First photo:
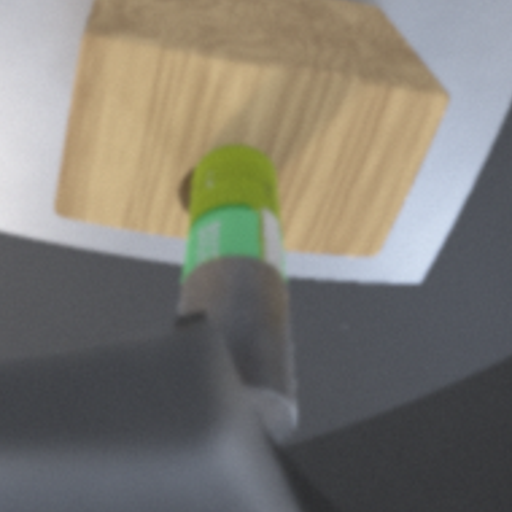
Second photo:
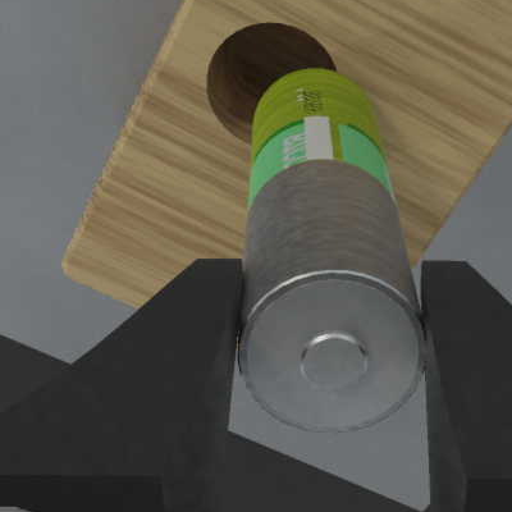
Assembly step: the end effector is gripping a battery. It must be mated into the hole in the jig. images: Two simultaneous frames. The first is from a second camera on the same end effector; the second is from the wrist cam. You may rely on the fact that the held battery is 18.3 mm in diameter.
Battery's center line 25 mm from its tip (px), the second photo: (320, 193)
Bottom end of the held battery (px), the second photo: (315, 128)
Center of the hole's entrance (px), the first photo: (220, 192)
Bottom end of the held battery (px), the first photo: (235, 177)
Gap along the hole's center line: 4 mm
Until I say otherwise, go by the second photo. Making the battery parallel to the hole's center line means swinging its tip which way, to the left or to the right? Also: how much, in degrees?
3° right
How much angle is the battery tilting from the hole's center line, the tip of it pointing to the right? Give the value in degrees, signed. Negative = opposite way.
-3
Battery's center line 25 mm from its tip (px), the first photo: (234, 250)
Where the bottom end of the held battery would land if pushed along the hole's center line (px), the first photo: (233, 167)
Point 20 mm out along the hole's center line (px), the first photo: (227, 250)
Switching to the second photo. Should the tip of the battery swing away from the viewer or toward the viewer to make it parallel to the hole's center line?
Toward
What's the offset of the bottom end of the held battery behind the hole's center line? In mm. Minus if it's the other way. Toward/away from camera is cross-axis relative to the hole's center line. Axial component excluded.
4
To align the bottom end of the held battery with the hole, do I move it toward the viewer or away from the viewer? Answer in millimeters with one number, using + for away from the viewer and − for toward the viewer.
-4
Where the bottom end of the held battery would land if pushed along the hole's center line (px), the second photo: (315, 117)
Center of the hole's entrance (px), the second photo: (273, 88)
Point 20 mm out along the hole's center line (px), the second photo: (263, 144)
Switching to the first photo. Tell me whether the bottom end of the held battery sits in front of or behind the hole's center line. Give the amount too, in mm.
7 mm in front
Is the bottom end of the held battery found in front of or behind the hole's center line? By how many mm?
7 mm in front
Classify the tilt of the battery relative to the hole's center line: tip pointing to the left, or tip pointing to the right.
Right
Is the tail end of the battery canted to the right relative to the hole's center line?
No
